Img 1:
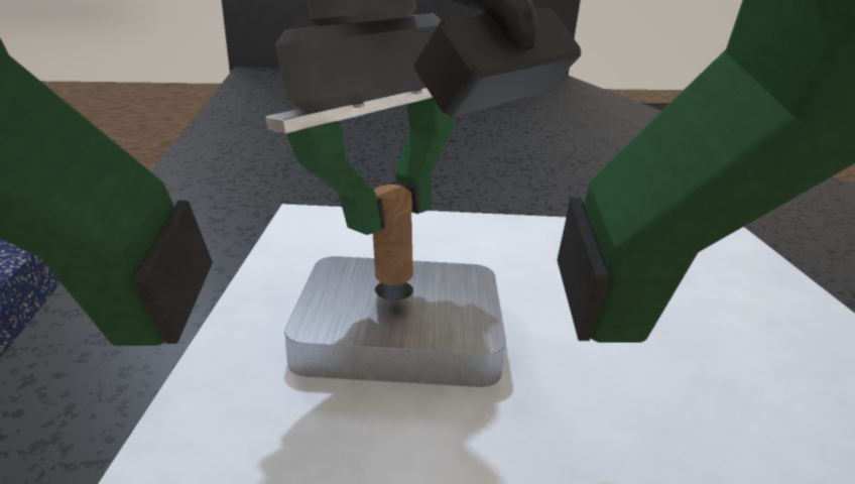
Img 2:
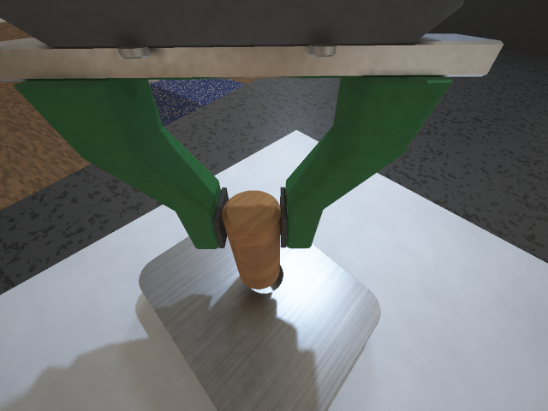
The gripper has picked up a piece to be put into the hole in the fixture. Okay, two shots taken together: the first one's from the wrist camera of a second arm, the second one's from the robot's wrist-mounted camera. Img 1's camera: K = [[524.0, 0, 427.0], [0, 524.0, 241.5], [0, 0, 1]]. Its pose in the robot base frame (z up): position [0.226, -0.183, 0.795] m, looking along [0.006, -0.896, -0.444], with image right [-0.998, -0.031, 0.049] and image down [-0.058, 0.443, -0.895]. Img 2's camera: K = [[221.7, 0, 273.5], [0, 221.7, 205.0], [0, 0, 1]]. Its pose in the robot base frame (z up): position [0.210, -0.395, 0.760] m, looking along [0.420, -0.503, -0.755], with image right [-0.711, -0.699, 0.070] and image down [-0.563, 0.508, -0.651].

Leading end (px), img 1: (394,277)
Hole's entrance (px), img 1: (394,289)
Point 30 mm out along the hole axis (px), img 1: (395,242)
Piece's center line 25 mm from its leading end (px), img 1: (392,237)
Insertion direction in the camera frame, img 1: [-0.05, 0.89, 0.44]
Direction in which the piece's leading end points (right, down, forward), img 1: [0.01, 0.87, 0.49]
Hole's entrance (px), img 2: (264,273)
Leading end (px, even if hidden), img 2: (259,270)
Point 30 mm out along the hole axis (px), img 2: (266,246)
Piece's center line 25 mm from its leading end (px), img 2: (256,246)
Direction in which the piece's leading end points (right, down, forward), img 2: [0.01, 0.65, 0.76]
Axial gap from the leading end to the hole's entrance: 10.5 mm
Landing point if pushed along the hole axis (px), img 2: (259,278)
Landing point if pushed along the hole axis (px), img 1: (393,293)
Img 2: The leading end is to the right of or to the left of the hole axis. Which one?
Left
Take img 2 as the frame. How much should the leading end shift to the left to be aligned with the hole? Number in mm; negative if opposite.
-2.6
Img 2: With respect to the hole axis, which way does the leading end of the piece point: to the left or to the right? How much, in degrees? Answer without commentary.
4° right
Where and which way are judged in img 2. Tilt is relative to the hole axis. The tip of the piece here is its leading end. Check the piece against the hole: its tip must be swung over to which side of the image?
Left
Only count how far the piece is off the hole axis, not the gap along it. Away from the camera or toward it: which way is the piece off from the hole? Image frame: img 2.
toward
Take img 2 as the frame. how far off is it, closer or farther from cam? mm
closer, 3.1 mm
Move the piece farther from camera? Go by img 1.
Yes
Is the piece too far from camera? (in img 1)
No
